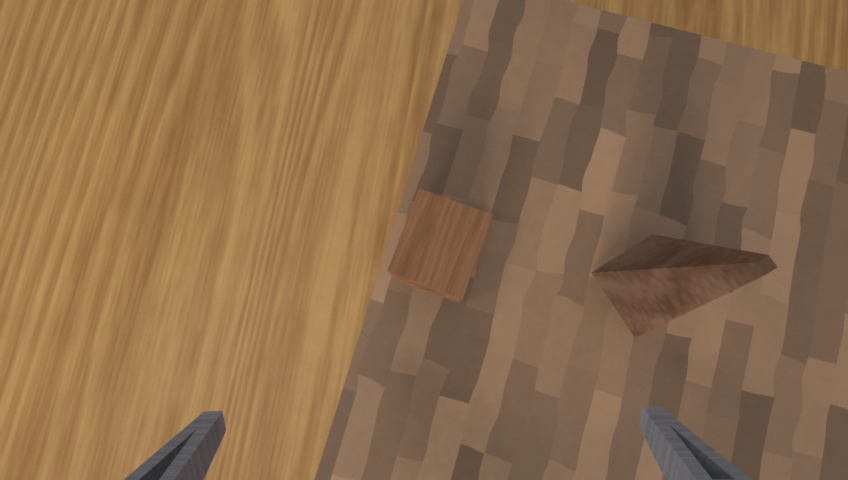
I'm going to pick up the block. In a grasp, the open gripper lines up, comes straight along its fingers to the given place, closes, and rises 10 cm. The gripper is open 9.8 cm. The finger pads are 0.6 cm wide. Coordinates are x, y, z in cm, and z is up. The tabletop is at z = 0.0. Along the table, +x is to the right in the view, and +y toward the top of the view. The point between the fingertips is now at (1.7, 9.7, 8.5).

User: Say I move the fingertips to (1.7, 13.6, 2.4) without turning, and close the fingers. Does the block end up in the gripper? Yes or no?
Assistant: Yes

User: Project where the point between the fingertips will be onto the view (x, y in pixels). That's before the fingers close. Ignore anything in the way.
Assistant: (432, 275)
